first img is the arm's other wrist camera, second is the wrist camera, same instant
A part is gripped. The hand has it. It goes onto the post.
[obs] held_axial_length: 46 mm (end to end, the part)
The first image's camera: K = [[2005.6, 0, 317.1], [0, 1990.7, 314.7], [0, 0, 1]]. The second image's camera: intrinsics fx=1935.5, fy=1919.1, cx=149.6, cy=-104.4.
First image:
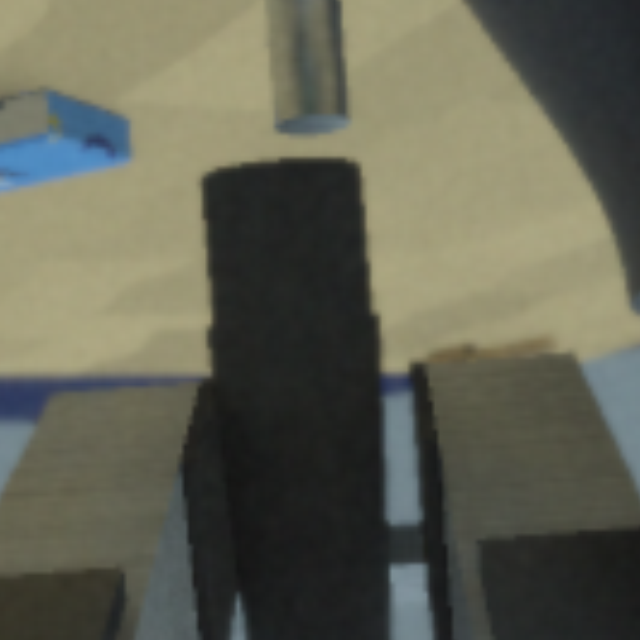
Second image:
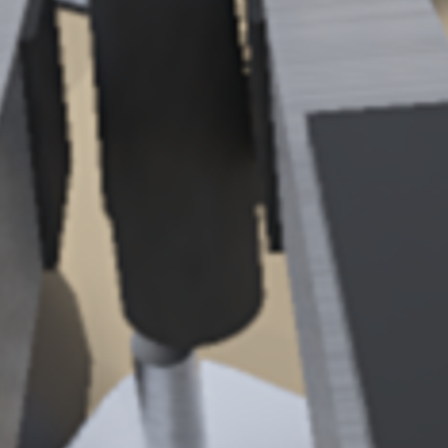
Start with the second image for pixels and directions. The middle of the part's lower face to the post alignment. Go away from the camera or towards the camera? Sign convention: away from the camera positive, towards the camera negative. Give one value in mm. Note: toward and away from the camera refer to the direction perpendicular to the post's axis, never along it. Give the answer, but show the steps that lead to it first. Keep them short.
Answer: The second image: leading end at [192, 300], post at [163, 341]
The first image: leading end at [280, 170], post at [312, 125]
Let g be the gap along the axis, d the offset away from the second image's camera, and s the offset to the right in the second image
s ≈ 3.0 mm
In the second image it looks 3.3 mm out along the axis: 0.65 g + 0.76 d - 0.01 s = 3.3
In the first image it looks 3.4 mm out along the axis: 0.96 g + 0.26 d + 0.02 s = 3.4
Solving: g = 3.0 mm, d = 1.8 mm
So: -1.8
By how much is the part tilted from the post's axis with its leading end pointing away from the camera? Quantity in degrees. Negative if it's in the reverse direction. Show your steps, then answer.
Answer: Leading end at [192, 300]
30 mm back along its center line: [164, 25]
If it were straight, that would be at [166, 48]
The difference has a component of 25.0 px away from the camera
At about 7.98 px/mm, that's 25.0 / 7.98 = 3.1 mm
Its back end leans asin(3.1 / 30) = 6° that way, so its leading end points towards the camera
So: -6
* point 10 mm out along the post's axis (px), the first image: [322, 246]
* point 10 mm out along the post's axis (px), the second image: [154, 264]
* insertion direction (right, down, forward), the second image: [0.08, 0.80, 0.59]
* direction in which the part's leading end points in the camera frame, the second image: [0.09, 0.86, 0.50]
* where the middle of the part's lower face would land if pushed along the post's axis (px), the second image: [195, 322]
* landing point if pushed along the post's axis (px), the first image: [277, 134]
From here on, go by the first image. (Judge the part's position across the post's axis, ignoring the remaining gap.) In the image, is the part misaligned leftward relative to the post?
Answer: Yes
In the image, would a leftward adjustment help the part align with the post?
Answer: No
